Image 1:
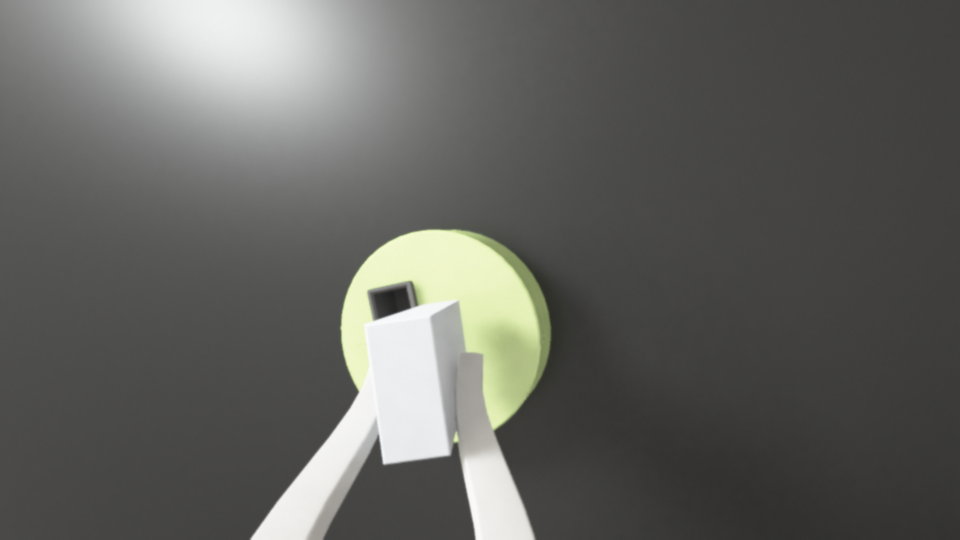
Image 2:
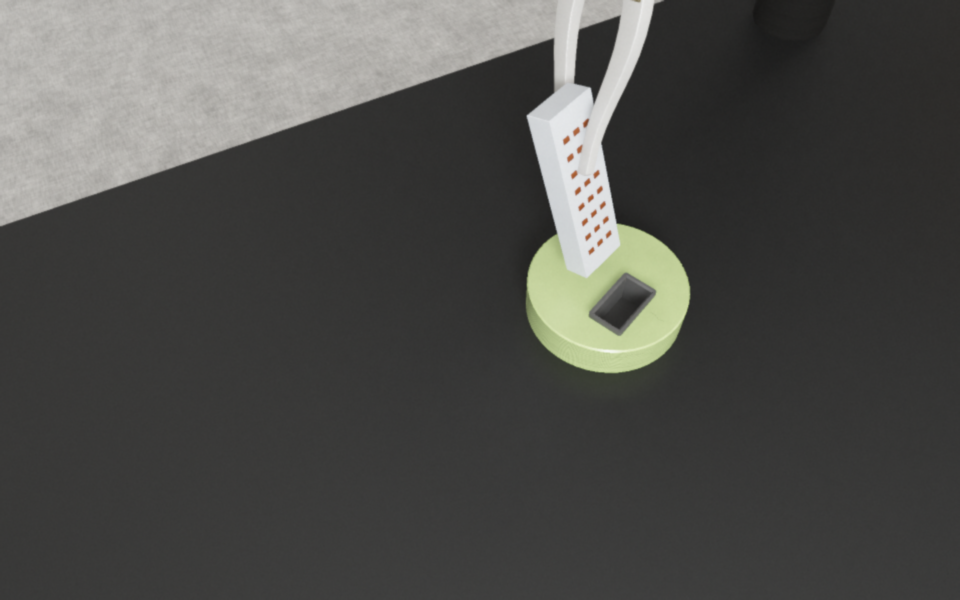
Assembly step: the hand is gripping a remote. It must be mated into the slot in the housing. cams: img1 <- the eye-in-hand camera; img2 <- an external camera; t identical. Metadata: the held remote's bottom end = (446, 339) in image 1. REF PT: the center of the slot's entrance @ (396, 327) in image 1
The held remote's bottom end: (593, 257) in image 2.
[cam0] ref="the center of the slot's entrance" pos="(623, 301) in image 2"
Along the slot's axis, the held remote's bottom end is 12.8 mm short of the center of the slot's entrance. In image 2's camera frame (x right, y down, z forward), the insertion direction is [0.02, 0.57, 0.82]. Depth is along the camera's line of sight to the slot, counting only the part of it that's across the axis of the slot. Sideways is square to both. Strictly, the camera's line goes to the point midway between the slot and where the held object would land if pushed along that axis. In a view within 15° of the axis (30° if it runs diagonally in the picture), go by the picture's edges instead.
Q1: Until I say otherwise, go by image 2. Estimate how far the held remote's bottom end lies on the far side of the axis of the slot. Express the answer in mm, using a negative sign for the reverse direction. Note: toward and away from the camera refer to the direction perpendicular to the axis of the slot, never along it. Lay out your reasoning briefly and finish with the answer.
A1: Image 2: tip at (593, 257), slot at (623, 301)
Image 1: tip at (446, 339), slot at (396, 327)
Let g be the gap along the axis, d the offset away from image 2's camera, and s the offset to the right in image 2
s ≈ -24.4 mm
In image 2 it looks 23.7 mm out along the axis: 0.59 g + 0.8 d + 0.03 s = 23.7
In image 1 it looks 13.5 mm across the axis (down is positive): 0.96 d + 0.27 s = 13.5
Solving: g = 13.0 mm, d = 20.9 mm
So: 20.9

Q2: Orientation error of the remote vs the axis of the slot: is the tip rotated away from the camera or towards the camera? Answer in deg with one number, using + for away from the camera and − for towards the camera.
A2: -6

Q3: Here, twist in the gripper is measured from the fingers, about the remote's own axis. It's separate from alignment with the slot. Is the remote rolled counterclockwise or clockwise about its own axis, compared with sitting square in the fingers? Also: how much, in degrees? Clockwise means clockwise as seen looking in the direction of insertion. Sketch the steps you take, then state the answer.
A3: Across its tip, its midline runs from (577, 273) to (609, 242)
Square in the fingers, that would run from (574, 272) to (612, 243)
So it's rolled about 9° counterclockwise
So: 9° counterclockwise

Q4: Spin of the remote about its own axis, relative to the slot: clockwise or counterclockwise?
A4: clockwise

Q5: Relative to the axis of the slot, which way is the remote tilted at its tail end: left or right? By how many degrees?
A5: 17° left
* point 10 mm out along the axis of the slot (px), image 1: (387, 330)
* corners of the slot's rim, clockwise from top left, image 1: (372, 294), (405, 287), (421, 360), (387, 366)
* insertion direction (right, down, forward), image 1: [0.31, -0.07, 0.95]
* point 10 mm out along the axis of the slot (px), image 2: (625, 292)
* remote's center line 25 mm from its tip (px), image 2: (587, 229)
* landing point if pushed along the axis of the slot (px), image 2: (591, 269)
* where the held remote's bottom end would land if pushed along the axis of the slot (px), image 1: (456, 334)
